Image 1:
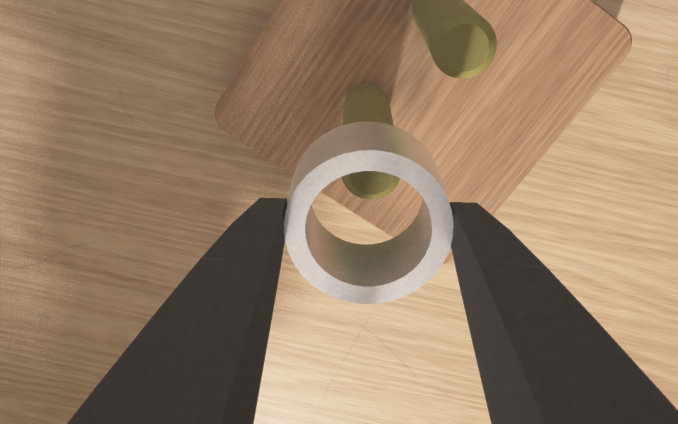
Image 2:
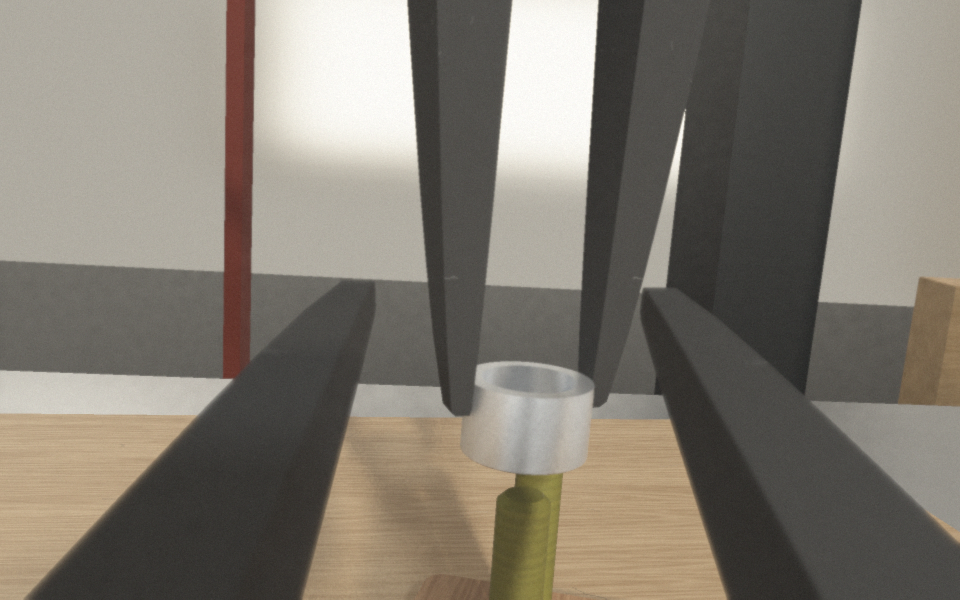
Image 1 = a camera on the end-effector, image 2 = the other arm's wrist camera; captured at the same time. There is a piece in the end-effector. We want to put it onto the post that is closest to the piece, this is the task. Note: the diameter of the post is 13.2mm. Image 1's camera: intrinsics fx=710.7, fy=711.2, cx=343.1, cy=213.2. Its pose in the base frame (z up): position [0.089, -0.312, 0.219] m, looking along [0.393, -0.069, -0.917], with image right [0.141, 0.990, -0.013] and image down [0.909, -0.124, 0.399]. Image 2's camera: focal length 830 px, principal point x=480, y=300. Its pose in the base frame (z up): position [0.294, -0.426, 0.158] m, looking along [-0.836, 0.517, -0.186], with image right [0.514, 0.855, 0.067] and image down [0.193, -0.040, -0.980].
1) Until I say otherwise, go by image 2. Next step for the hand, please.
It's lined up and straight, so guide it straight on.
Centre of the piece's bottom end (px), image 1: x=366, y=193
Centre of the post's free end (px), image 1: x=371, y=174
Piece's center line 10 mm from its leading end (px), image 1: x=367, y=213
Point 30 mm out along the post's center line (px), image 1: x=374, y=233
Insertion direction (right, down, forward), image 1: [0.01, -0.40, 0.92]
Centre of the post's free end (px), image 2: x=524, y=494
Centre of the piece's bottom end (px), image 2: x=523, y=450
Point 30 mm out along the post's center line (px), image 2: x=534, y=374
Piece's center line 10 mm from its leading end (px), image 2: x=526, y=410
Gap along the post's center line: 11 mm
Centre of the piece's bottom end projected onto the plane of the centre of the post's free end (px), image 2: x=519, y=494
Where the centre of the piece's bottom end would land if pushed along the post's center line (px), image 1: x=365, y=174
